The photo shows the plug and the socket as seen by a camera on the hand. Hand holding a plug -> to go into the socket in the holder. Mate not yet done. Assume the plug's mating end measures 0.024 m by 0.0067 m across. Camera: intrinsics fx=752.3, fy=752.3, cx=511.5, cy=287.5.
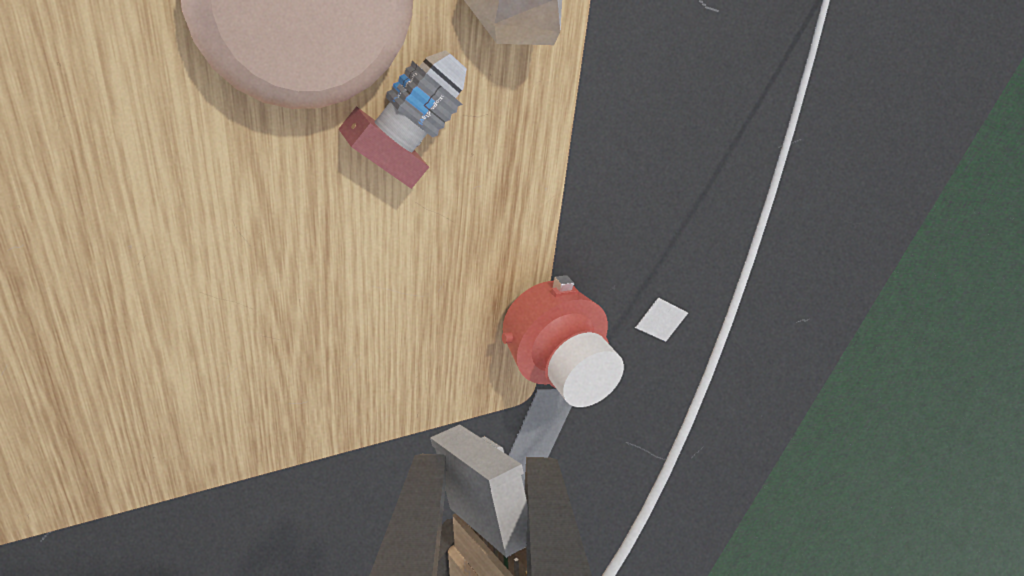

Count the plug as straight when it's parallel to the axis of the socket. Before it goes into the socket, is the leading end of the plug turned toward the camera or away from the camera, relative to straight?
toward
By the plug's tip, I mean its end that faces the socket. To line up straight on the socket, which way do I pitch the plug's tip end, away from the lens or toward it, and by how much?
Away from the lens, 5°
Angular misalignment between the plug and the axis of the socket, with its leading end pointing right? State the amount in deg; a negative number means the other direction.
9
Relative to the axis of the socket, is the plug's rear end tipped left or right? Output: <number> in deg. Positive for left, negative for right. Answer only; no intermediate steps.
9
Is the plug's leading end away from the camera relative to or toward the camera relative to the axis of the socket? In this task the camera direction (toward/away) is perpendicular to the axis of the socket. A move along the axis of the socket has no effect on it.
Away
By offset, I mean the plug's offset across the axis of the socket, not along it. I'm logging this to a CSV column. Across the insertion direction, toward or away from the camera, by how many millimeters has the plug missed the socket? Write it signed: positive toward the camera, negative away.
-2
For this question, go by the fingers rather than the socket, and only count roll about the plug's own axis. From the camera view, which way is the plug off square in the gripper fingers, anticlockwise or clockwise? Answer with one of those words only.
anticlockwise
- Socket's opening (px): [505, 541]
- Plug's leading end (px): [490, 525]
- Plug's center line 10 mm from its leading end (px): [480, 482]
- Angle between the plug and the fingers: 101°
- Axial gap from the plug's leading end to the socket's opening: 3 mm
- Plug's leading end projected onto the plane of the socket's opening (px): [491, 536]
